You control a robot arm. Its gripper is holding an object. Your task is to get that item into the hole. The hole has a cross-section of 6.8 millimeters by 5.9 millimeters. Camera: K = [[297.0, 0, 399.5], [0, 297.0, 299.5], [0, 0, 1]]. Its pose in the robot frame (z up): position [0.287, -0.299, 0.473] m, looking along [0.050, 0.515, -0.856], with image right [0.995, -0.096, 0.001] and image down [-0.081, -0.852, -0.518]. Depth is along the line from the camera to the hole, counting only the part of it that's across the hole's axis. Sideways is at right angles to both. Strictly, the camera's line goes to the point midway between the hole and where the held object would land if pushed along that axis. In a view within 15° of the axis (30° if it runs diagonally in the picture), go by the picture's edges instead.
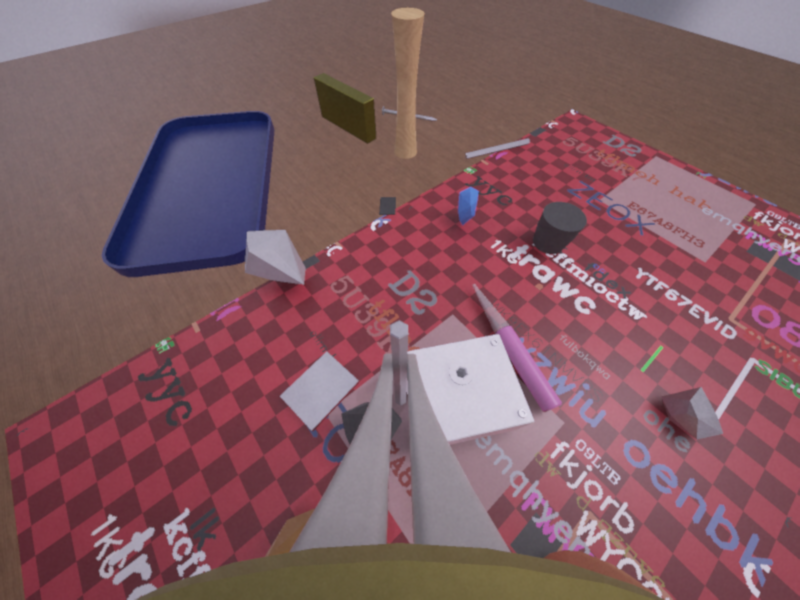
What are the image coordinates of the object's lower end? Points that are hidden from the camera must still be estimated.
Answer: x=400, y=399
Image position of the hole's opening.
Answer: x=461, y=372
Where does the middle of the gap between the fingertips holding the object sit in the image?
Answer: x=400, y=357
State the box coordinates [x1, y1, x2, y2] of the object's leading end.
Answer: [395, 394, 405, 405]
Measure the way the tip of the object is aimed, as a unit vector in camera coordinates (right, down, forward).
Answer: [0.01, 0.54, 0.84]
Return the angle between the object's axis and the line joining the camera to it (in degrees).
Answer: 14°
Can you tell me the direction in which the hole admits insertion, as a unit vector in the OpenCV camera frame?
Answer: [0.00, 0.52, 0.86]
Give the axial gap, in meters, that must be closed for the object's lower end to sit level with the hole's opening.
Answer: 0.011 m
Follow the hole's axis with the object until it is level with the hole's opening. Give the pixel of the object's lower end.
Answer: x=400, y=404
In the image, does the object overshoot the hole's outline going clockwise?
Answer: Yes.
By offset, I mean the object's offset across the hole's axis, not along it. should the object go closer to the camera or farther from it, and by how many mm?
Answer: farther from the camera, 31 mm
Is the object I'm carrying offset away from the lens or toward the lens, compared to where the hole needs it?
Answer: It's offset toward the lens.
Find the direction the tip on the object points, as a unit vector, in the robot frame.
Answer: [0.01, -0.03, -1.00]
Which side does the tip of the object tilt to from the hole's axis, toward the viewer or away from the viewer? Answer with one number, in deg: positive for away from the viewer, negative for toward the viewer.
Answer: -1
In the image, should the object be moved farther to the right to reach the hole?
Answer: Yes
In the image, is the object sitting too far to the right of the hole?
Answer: No
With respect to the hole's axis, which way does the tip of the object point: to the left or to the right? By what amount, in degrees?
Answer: right, 1°
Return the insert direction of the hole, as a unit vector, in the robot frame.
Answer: [0.00, 0.00, -1.00]
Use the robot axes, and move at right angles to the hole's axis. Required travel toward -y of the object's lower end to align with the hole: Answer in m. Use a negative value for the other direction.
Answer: -0.015
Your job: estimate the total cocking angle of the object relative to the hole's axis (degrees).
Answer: 1°
